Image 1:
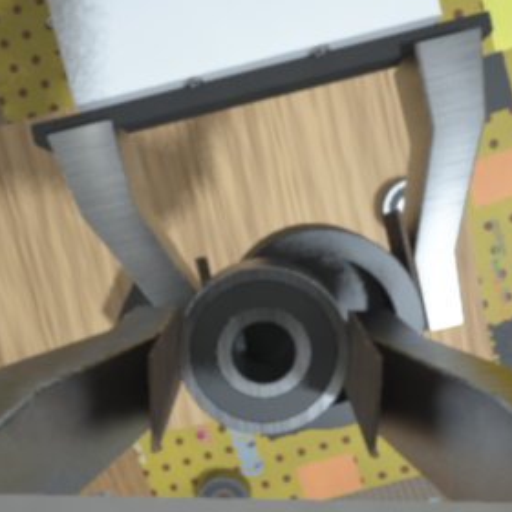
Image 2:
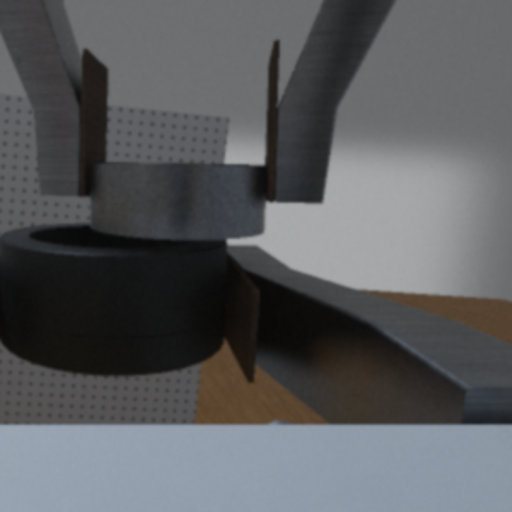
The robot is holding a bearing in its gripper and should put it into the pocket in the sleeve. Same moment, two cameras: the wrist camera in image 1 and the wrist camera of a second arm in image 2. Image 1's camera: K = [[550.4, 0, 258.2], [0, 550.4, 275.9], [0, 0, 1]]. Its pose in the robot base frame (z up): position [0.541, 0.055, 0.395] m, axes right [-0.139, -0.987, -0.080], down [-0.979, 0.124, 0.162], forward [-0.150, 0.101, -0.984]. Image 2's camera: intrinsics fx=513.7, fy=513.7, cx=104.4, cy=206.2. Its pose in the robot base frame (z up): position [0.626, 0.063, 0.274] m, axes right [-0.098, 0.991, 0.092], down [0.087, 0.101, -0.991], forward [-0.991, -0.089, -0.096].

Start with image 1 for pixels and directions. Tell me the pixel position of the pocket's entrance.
(321, 332)
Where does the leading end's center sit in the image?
(263, 335)
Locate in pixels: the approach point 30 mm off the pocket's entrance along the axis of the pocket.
(337, 371)
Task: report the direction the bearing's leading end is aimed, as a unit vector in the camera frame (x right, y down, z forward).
[0.00, -0.16, 0.99]
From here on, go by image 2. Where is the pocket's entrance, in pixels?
(112, 235)
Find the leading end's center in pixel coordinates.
(175, 227)
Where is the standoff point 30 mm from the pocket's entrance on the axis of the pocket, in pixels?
(114, 109)
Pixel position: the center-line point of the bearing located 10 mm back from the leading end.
(176, 184)
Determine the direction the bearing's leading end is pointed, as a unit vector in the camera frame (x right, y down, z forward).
[-0.01, 1.00, 0.08]
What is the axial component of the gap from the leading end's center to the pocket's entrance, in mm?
2.4 mm
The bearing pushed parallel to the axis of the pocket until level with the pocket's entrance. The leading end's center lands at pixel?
(175, 237)
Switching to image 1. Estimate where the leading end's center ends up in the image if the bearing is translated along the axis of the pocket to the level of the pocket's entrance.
(263, 332)
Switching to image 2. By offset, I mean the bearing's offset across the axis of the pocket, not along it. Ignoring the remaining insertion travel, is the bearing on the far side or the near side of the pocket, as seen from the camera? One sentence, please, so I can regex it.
It is on the near side.
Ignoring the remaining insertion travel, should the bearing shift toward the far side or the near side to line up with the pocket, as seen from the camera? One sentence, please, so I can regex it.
It should shift toward the far side.
